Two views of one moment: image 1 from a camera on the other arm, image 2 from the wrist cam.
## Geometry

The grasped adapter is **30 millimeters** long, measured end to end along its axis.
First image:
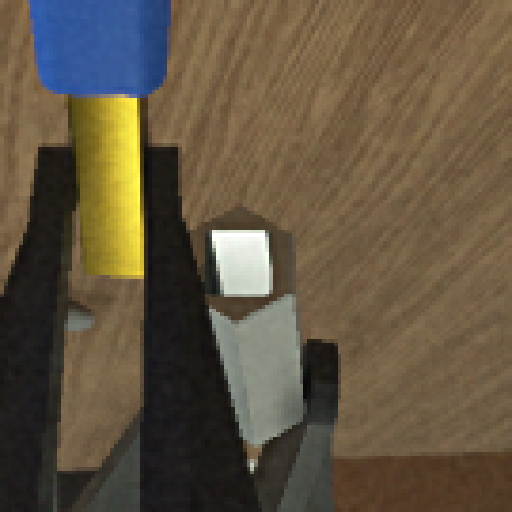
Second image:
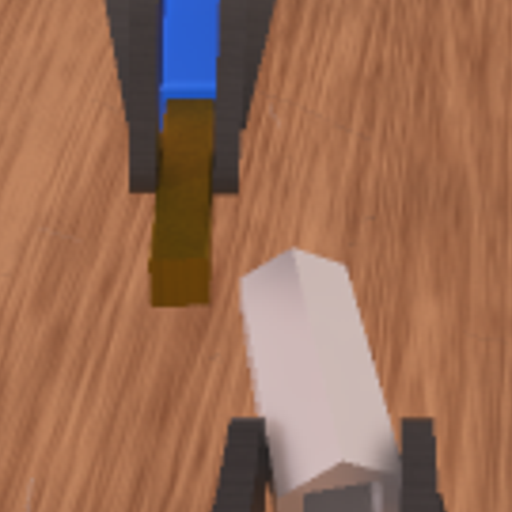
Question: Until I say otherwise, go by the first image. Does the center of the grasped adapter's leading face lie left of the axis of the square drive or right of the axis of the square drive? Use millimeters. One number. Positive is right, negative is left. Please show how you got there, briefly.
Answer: Leading end at [237, 262], square drive at [117, 245]
Gap along the axis ≈ 2.6 mm
Pushed straight on, it lands at [238, 249]
Its miss has a component of 120.6 px right
Scale that way ≈ 10.1 px/mm
Offset = 120.6 / 10.1 = 11.9 mm
Answer: 11.9
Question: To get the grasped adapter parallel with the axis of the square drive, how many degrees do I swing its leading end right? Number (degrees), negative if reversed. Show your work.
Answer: Leading end at [237, 262]
20 mm back along its center line: [251, 350]
If it were straight, that would be at [231, 351]
The difference has a component of 19.7 px right
At about 9.07 px/mm, that's 19.7 / 9.07 = 2.2 mm
Its rear end leans asin(2.2 / 20) = 6° that way, so its leading end points left
Answer: 6
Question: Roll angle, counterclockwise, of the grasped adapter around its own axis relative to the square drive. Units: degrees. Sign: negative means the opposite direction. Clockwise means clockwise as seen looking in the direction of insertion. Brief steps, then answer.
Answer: Across its leading end, its midline runs from [182, 261] to [292, 263]
Matched to the square drive, that would run from [182, 263] to [292, 261]
So it's rolled about 2° counterclockwise
Answer: 2
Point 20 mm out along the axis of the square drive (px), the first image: [123, 336]
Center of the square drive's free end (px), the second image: [179, 283]
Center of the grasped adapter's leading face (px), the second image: [293, 294]
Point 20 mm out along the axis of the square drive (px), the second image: [170, 420]
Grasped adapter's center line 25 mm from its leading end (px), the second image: [333, 473]
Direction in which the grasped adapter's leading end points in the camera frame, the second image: [-0.22, -0.47, 0.86]
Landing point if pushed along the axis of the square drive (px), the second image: [292, 278]
